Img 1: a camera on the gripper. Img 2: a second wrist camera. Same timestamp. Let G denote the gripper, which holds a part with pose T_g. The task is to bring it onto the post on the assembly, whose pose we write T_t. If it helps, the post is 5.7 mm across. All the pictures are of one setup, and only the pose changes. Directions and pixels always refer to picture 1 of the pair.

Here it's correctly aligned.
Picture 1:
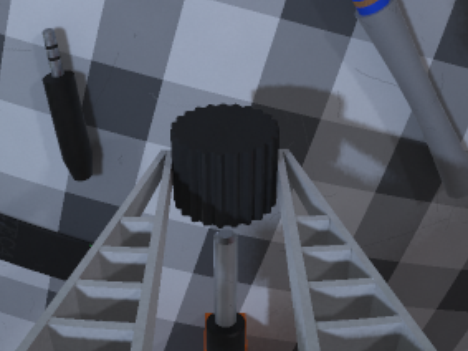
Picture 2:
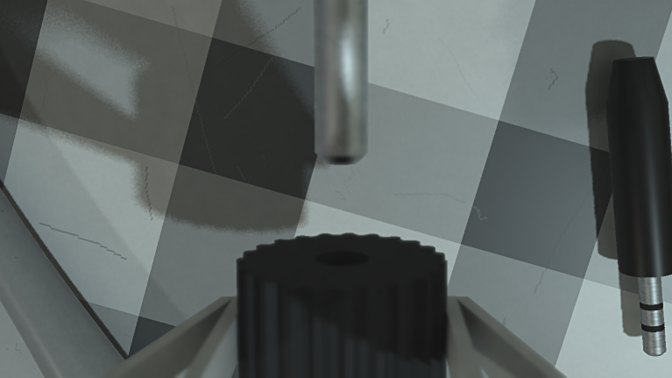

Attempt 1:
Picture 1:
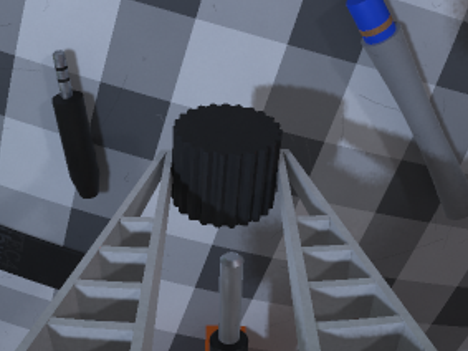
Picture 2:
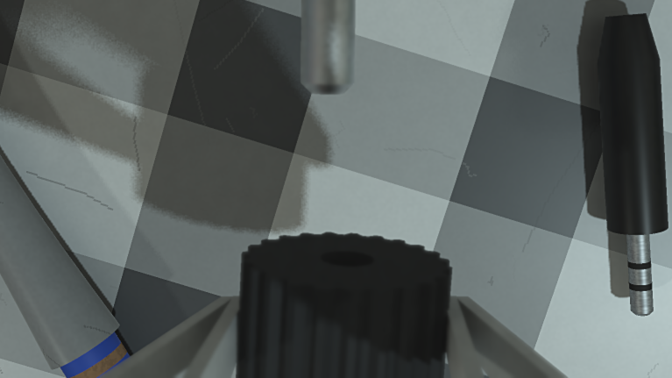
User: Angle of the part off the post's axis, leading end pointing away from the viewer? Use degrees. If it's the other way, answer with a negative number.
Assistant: 0
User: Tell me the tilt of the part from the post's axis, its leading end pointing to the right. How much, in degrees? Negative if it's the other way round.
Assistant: -3
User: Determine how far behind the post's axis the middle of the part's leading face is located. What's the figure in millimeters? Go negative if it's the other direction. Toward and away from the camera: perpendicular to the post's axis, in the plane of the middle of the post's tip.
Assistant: -0.3
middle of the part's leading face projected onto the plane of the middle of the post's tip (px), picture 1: (221, 257)

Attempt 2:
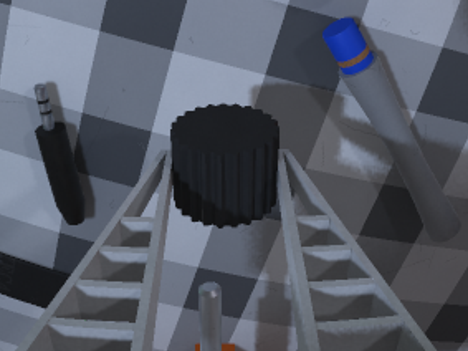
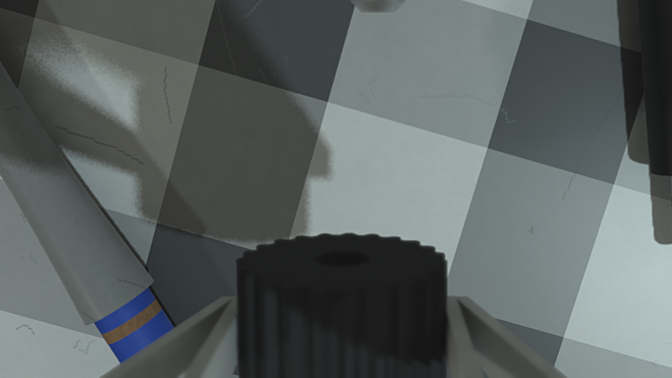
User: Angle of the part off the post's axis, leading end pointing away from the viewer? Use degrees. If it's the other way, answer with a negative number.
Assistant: 0
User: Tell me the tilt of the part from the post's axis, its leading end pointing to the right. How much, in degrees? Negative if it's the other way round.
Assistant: 0
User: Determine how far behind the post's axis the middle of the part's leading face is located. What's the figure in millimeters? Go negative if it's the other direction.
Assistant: 1.5
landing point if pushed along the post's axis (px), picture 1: (225, 282)

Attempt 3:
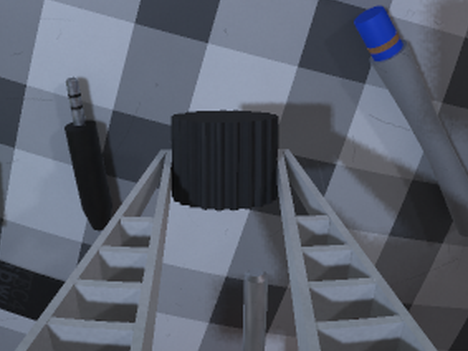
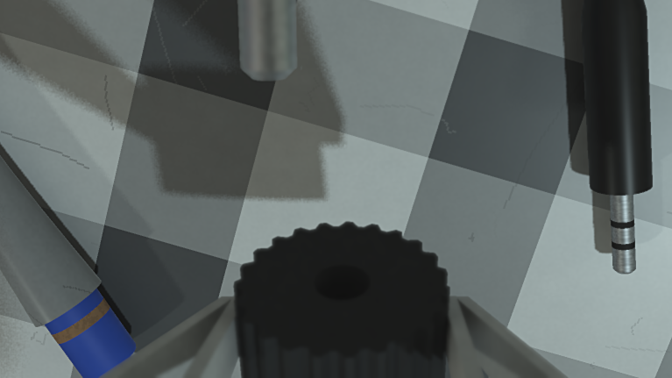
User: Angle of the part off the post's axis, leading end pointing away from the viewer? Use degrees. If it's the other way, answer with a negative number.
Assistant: -14
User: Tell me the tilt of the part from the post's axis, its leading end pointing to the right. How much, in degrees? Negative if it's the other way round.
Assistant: 0
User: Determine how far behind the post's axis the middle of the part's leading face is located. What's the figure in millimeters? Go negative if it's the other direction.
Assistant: -1.7
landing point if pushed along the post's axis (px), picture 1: (225, 276)
